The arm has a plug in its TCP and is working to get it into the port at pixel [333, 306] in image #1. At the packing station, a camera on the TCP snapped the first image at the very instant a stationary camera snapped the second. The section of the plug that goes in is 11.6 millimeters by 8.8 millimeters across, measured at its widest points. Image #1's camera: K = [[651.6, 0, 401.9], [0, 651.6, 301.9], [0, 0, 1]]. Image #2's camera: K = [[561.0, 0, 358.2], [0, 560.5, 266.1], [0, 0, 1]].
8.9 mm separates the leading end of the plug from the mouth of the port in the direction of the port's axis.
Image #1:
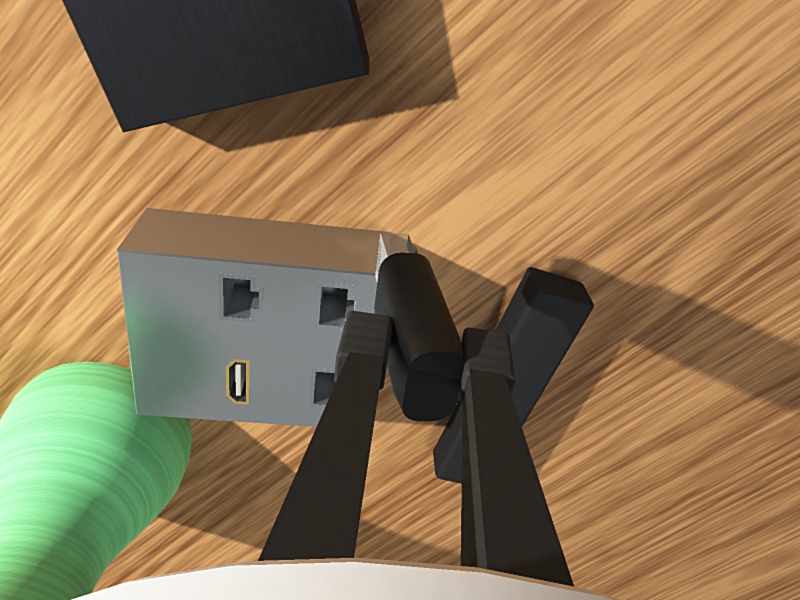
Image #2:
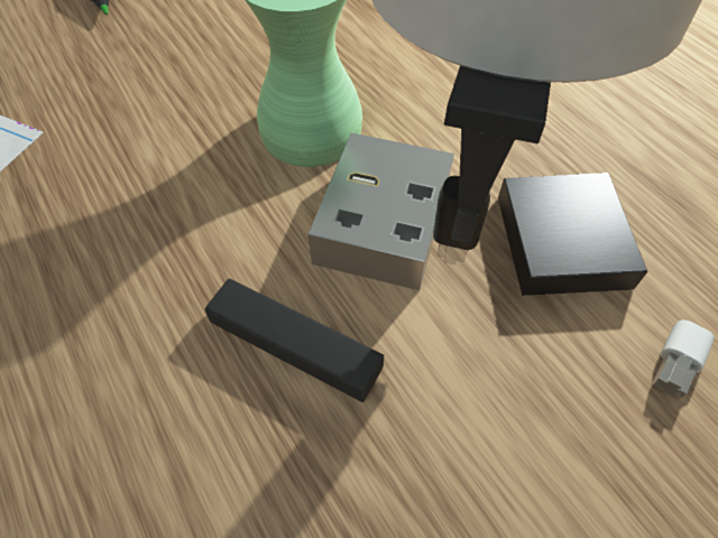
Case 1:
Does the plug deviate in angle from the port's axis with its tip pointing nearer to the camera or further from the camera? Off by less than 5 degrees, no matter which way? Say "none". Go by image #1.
none
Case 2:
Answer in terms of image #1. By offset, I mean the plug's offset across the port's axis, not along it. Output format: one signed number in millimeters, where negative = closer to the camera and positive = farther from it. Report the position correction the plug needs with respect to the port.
21.0
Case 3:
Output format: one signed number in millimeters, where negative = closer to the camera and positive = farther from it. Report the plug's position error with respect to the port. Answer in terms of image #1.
-21.0
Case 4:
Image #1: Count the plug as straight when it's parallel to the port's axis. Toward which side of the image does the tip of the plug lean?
Left
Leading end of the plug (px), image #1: [391, 254]
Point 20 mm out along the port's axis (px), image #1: [328, 352]
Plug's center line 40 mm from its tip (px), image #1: [424, 359]
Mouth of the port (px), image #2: [407, 231]
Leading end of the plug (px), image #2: [452, 253]
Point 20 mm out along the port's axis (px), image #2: [410, 203]
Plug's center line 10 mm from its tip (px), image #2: [454, 241]
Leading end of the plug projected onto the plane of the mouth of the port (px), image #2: [449, 264]
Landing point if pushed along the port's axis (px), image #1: [390, 237]
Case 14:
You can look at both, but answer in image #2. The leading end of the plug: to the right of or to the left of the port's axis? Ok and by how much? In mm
Right, 20.7 mm
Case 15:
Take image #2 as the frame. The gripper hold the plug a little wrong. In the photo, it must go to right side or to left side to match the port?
Left side
